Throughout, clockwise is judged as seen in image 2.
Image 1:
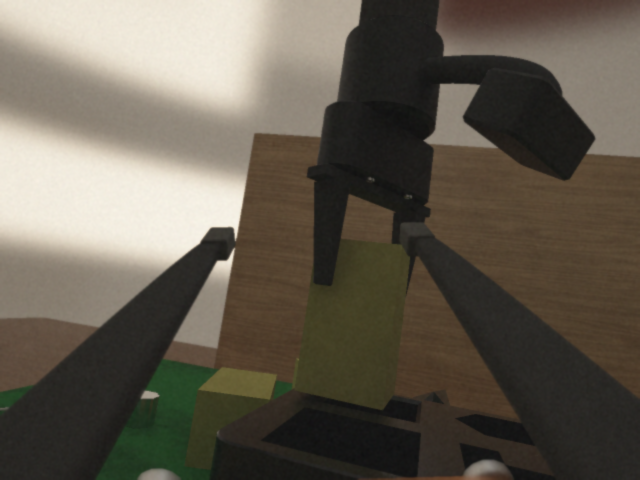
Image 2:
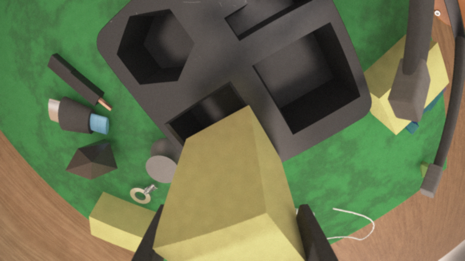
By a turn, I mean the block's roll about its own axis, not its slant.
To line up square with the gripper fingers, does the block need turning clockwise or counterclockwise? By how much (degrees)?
30.6° clockwise
